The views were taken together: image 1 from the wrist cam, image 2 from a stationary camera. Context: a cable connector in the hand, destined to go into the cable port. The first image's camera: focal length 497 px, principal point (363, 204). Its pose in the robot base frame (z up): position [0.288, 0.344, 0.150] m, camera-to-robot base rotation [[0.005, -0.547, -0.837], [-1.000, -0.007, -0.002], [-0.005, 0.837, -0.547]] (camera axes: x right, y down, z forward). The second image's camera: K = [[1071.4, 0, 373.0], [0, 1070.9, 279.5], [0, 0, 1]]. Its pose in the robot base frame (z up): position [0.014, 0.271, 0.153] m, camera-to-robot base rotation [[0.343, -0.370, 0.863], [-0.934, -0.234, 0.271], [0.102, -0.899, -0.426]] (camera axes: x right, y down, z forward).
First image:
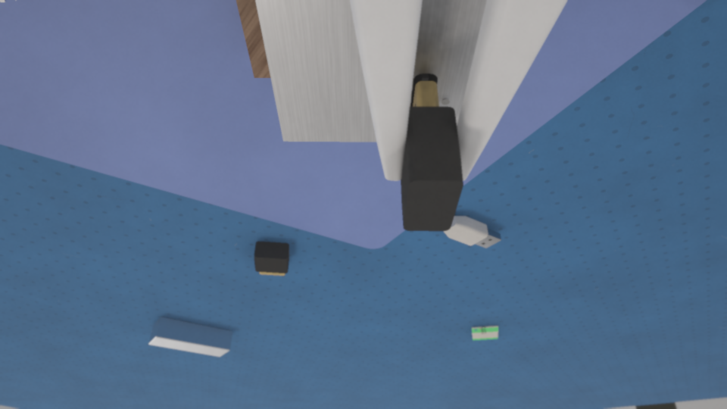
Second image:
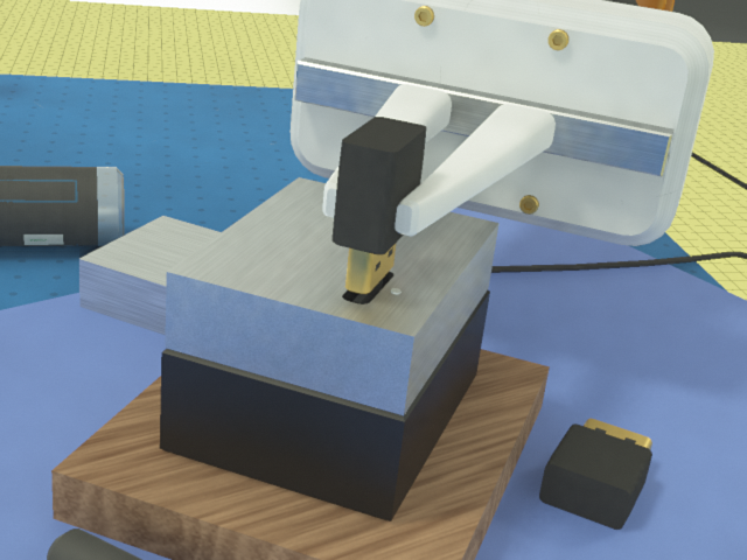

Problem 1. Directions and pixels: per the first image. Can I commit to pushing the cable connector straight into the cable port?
Yes. It's lined up and straight, so guide it straight in.
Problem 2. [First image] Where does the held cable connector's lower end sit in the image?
(423, 106)
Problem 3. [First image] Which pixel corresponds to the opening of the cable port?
(422, 100)
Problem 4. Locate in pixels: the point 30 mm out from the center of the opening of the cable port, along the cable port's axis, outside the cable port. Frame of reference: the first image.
(430, 201)
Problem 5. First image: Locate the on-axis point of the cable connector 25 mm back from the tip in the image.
(429, 189)
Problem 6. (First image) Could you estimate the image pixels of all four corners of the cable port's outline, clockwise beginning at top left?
(414, 73), (439, 73), (430, 125), (407, 124)
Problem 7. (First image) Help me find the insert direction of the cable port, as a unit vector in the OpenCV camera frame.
[0.00, -0.84, 0.55]
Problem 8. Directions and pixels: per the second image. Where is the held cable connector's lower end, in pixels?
(369, 276)
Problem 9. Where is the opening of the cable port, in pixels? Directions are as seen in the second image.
(368, 285)
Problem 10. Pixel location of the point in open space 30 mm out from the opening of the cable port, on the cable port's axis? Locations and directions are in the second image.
(384, 142)
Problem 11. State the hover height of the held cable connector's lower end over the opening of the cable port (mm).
1.9 mm
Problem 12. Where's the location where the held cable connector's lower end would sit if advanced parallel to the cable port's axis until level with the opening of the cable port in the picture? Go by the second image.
(368, 285)
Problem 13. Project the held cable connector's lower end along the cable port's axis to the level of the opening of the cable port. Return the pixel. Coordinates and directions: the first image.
(422, 100)
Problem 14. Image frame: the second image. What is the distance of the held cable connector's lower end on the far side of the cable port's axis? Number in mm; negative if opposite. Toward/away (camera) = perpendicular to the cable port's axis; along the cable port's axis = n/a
0.1
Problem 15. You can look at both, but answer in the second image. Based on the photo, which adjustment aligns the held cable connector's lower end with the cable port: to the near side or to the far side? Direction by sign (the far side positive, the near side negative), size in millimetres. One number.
-0.1
